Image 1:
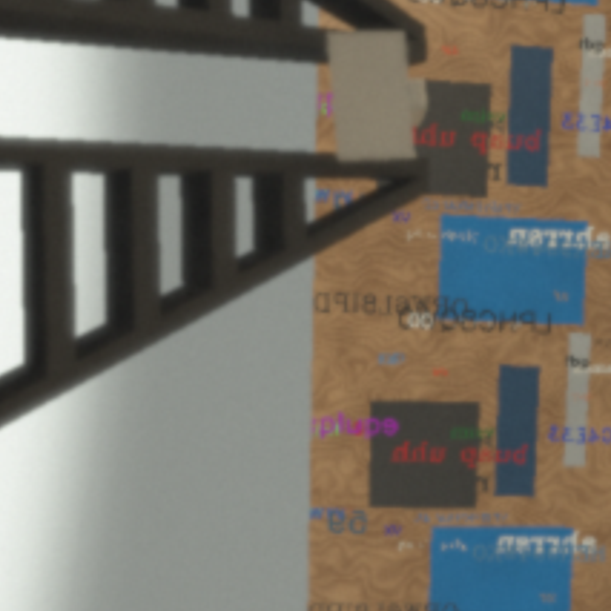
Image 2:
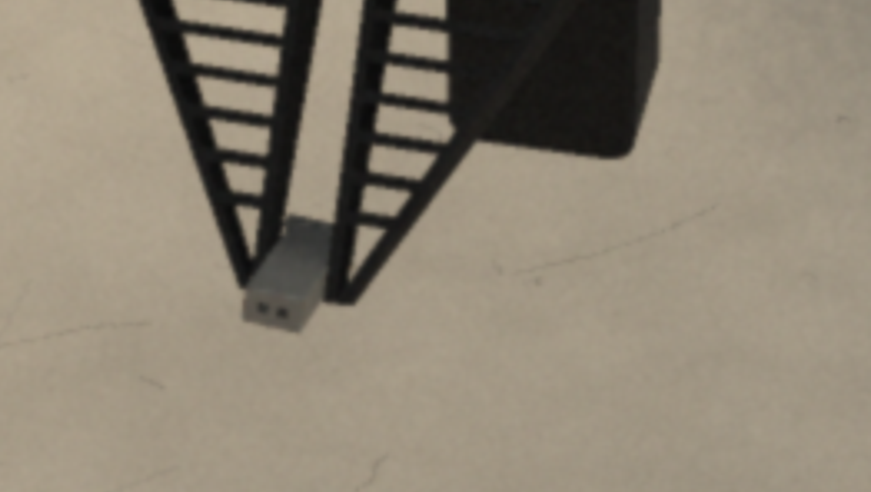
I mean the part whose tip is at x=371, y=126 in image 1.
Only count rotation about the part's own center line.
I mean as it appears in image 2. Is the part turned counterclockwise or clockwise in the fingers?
clockwise
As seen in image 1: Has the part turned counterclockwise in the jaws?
yes
